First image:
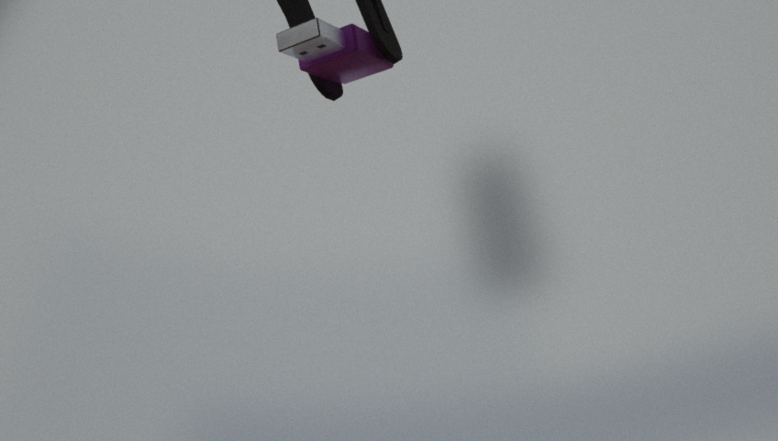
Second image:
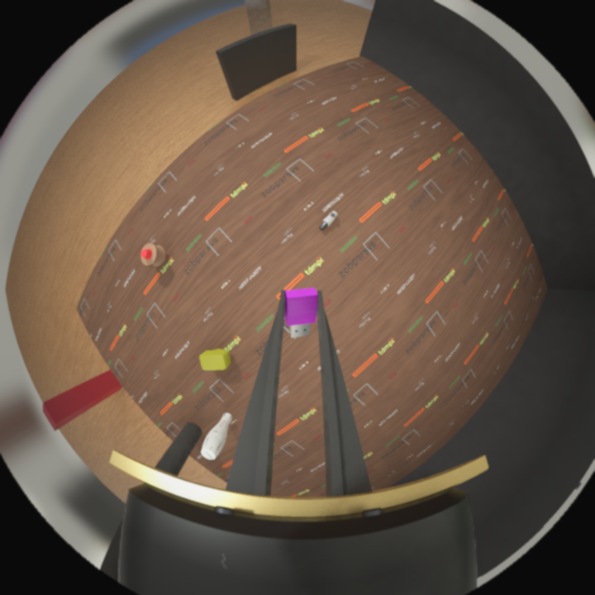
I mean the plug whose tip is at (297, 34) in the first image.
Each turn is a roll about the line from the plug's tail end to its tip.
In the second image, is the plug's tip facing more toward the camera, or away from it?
away
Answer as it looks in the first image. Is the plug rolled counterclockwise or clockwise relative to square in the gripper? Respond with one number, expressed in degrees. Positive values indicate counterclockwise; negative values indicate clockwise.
-13
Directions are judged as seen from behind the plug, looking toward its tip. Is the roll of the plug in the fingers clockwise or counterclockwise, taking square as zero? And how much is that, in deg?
13° counterclockwise
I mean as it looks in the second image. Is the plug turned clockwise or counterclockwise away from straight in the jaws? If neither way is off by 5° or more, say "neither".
counterclockwise
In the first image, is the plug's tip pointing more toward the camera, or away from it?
toward
